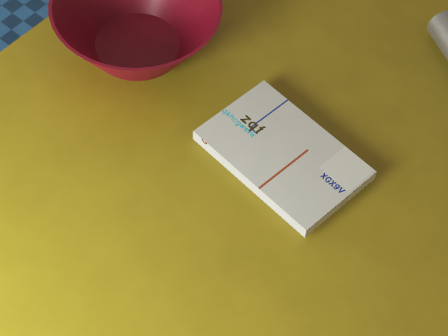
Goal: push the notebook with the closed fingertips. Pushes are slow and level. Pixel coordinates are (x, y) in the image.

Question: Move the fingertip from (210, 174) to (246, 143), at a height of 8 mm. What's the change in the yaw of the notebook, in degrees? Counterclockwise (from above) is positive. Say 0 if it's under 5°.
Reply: -20
